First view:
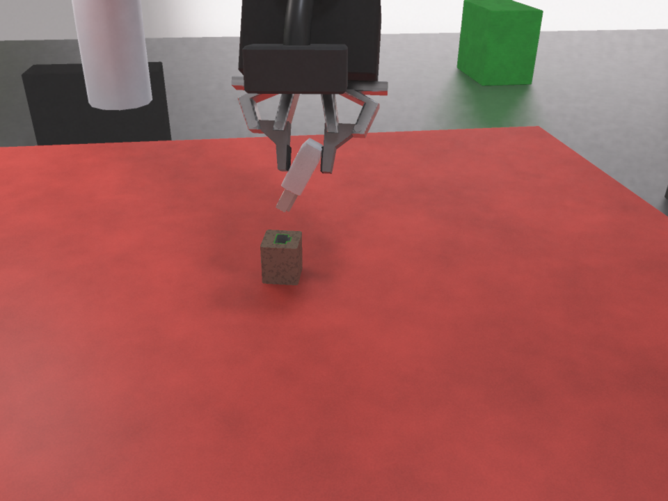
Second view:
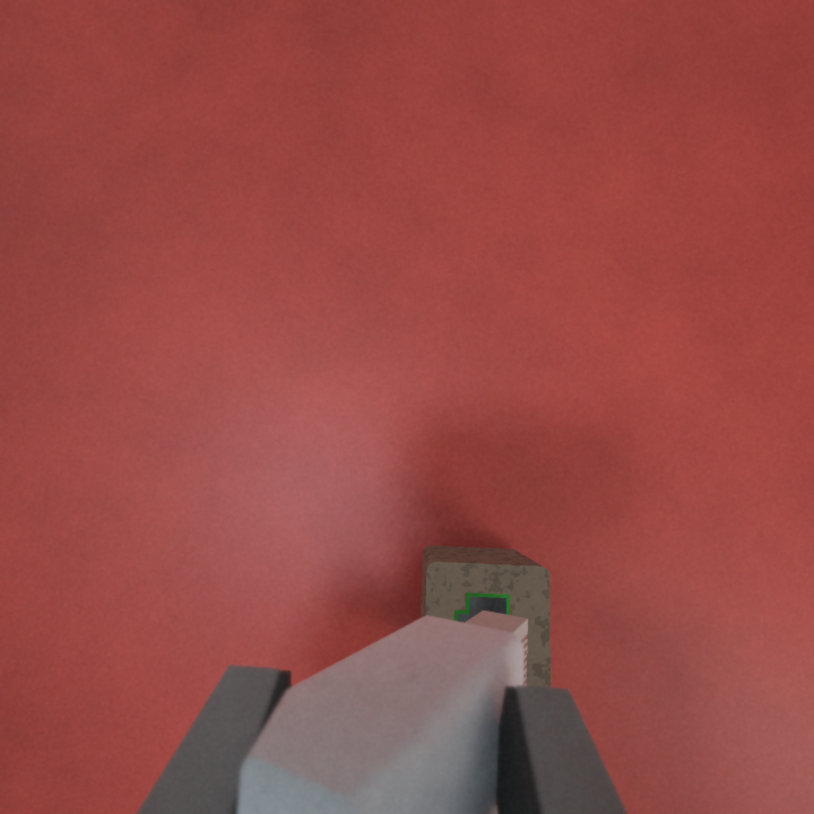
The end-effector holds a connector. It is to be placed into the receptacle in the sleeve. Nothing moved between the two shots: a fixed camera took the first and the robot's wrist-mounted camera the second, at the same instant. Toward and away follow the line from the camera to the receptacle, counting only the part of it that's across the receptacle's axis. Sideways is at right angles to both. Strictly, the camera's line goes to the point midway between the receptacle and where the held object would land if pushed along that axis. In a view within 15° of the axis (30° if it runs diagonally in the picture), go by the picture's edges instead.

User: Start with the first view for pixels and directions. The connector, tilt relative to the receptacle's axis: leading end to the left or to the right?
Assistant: left
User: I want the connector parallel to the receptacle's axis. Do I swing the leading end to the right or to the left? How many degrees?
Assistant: right, 27°
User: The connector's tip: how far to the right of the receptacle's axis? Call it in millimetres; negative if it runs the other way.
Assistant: 0.9
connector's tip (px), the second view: [504, 655]
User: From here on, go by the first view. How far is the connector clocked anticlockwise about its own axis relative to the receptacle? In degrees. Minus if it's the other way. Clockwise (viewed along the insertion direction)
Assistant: -1
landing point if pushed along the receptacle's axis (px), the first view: [282, 241]
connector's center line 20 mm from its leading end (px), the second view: [450, 710]
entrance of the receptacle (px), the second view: [487, 630]
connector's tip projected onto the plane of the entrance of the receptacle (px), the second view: [480, 612]
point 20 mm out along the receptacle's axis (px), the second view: [508, 667]
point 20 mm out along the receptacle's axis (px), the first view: [280, 210]
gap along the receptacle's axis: 24.5 mm
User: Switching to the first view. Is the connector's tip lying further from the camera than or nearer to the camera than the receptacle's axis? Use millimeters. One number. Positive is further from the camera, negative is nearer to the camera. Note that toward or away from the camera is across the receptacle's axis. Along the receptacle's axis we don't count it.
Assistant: -3.3
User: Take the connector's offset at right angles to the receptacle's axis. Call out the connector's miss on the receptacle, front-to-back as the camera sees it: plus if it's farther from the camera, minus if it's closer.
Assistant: -3.3 mm
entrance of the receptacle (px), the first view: [281, 238]
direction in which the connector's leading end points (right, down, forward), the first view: [-0.46, 0.77, 0.45]
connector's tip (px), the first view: [281, 206]
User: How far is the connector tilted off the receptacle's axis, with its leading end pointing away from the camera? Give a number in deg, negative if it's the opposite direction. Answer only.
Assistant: 4
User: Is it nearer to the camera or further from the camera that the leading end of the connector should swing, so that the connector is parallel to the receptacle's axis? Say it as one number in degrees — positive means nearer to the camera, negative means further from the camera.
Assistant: 4
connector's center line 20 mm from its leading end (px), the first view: [295, 180]
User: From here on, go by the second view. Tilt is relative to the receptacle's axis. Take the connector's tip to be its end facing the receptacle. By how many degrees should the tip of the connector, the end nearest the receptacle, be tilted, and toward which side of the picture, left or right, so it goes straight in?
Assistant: 24° to the left
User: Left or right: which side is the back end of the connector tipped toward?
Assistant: Left
